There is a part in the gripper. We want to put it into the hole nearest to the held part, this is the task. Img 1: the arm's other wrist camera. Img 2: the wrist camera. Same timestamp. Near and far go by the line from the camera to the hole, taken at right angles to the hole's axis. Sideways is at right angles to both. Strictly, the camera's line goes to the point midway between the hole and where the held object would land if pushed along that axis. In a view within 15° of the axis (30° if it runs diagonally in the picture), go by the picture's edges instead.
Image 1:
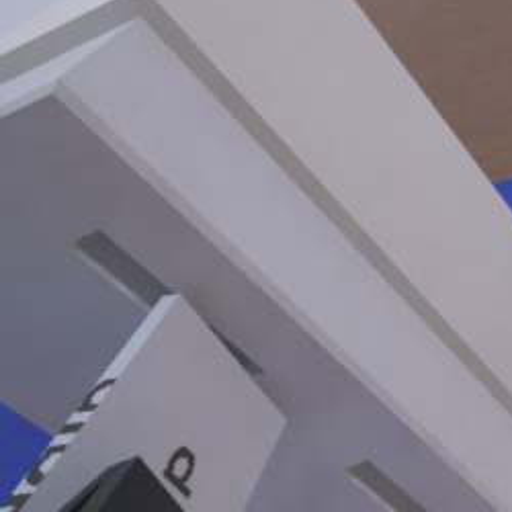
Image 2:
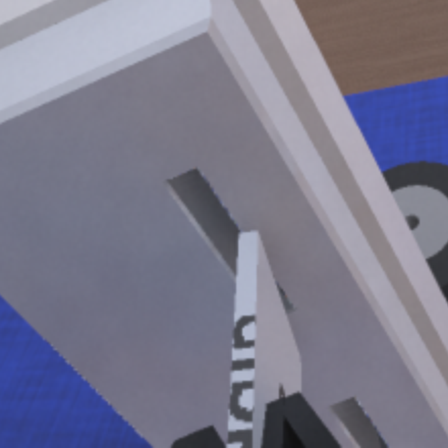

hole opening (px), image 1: (173,314)
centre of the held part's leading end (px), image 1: (230,361)
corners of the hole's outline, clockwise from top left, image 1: (71,245), (99,232), (263,373), (238,383)
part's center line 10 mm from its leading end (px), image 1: (176,451)
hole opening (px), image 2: (234,251)
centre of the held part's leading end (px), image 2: (272,298)
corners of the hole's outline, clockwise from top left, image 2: (166,183), (197,170), (292,310), (266,320)
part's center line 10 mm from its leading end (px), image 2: (271,387)
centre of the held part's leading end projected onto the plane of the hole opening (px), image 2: (271,293)
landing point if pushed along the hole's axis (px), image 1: (232,356)
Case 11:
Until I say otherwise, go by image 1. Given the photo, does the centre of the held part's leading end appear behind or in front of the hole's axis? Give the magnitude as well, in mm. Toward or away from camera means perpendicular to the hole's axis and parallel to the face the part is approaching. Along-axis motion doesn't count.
behind, 3.9 mm
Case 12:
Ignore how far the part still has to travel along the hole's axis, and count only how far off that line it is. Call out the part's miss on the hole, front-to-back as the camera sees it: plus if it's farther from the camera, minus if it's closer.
+3.9 mm
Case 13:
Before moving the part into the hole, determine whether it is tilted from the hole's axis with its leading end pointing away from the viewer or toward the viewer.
toward
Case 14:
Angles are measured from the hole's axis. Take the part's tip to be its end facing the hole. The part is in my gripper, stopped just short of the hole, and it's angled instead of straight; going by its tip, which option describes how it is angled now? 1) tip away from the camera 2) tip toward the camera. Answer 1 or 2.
2
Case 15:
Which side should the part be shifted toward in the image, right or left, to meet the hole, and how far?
Left, 7.8 mm
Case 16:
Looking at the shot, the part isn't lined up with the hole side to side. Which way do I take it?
Left
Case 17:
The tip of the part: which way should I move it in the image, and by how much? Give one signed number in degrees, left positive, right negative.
4°
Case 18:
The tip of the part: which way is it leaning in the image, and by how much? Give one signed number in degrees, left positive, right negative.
-4°
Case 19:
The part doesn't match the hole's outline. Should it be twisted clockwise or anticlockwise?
anticlockwise
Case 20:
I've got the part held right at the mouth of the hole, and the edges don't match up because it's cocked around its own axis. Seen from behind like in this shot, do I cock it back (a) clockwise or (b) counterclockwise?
b
